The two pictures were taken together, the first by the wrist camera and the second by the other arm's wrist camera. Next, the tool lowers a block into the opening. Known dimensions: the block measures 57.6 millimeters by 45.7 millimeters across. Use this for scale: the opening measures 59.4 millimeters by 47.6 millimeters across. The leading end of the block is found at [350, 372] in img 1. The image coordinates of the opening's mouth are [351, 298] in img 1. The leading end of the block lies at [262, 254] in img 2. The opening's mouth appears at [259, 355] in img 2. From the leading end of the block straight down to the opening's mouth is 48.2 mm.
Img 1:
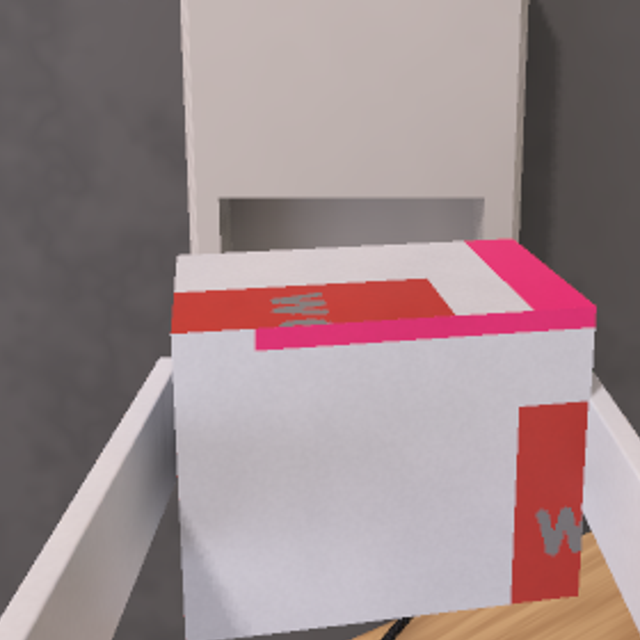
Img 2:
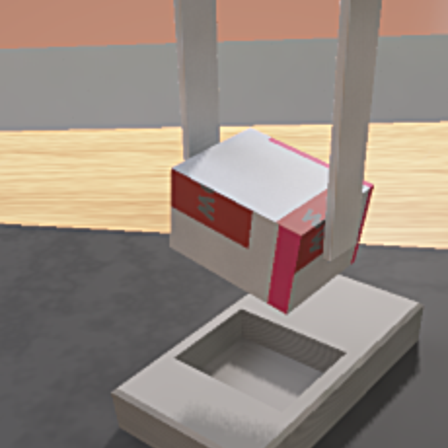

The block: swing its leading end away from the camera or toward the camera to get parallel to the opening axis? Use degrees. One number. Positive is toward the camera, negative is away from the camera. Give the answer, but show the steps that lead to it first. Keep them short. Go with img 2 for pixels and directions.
Leading end at [262, 254]
30 mm back along its center line: [272, 186]
If it were straight, that would be at [260, 181]
The difference has a component of 3.8 px toward the camera
At about 1.16 px/mm, that's 3.8 / 1.16 = 3.3 mm
Its rear end leans asin(3.3 / 30) = 6° that way, so its leading end points away from the camera
=> 6
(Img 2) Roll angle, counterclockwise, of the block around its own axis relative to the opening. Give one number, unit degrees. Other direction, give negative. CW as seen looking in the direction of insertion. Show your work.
Across its leading end, its midline runs from [207, 224] to [322, 287]
Matched to the opening, that would run from [207, 224] to [322, 287]
So it's rolled about 0°
=> 0
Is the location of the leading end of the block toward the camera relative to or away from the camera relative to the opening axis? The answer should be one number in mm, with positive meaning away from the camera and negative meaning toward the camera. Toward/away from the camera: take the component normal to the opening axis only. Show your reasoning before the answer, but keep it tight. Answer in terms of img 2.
Img 2: leading end at [262, 254], opening at [259, 355]
Img 1: leading end at [350, 372], opening at [351, 298]
Let g be the gap along the axis, d the offset away from img 2's camera, and s the offset to the right in img 2
s ≈ 2.5 mm
In img 2 it looks 39.9 mm out along the axis: 0.79 g + 0.61 d = 39.9
In img 1 it looks 12.8 mm out along the axis: 0.34 g - 0.72 d - 0.6 s = 12.8
Solving: g = 48.2 mm, d = 2.9 mm
=> 2.9
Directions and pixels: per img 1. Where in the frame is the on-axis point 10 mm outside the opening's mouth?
[351, 314]
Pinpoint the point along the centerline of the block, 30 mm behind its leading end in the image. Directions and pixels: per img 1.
[385, 460]
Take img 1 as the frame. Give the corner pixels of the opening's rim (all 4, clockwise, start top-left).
[218, 197], [484, 197], [478, 394], [225, 394]
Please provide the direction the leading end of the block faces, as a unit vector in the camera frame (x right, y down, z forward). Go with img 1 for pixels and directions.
[-0.17, -0.22, 0.96]
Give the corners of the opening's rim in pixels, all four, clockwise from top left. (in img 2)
[173, 358], [241, 308], [347, 352], [282, 412]
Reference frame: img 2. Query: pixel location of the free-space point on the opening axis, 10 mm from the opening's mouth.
[259, 336]
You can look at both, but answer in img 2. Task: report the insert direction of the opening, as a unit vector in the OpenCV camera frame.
[0.05, 0.76, 0.65]
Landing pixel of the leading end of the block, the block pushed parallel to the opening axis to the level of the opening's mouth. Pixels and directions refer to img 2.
[265, 351]
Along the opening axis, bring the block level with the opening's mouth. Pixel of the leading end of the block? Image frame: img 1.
[352, 282]
